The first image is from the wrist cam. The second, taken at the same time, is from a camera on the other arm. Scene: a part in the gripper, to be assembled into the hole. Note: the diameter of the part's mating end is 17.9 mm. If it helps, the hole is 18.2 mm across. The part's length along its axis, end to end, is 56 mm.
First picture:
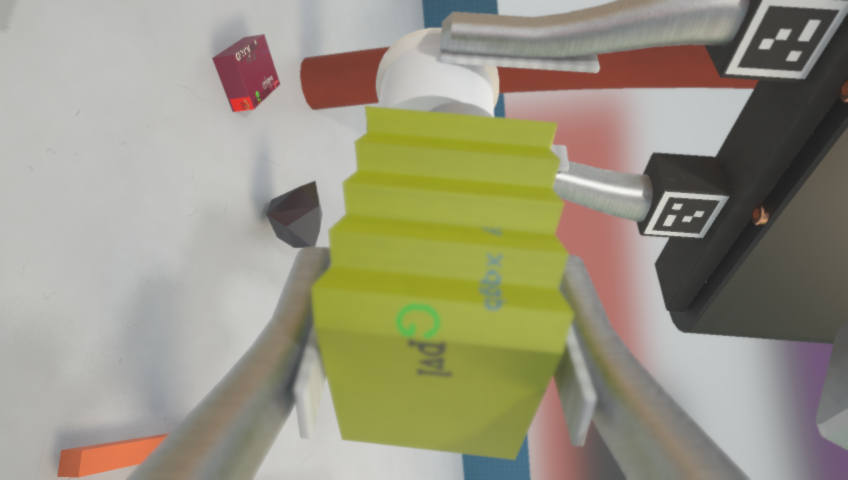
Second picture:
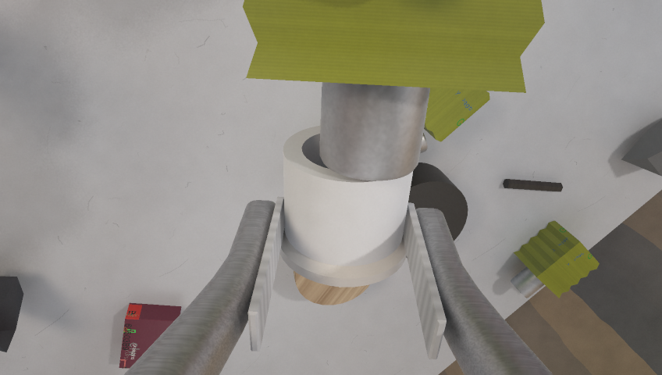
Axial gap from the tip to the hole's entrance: 0.6 mm
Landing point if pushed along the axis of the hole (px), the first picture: [459, 135]
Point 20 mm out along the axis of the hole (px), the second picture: [356, 41]
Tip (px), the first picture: [459, 137]
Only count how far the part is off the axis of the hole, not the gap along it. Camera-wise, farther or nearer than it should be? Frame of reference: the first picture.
Nearer
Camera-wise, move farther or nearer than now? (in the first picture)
Farther
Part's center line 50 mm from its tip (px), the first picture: [436, 362]
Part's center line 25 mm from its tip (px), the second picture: [382, 10]
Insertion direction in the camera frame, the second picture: [-0.04, 0.86, 0.51]
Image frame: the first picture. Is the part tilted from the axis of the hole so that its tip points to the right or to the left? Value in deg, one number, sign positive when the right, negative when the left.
+3
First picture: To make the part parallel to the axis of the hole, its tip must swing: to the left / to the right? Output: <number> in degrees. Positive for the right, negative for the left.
-3
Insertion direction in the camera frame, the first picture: [0.05, -0.76, 0.65]
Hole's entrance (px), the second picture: [349, 149]
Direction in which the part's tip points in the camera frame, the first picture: [0.10, -0.76, 0.65]
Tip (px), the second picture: [368, 159]
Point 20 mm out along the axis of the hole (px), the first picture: [428, 219]
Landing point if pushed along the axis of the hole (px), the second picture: [368, 162]
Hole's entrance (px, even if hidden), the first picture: [433, 147]
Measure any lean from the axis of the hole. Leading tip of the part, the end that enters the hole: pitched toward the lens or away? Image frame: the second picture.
Toward the lens
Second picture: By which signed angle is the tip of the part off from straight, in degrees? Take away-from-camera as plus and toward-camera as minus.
-3°
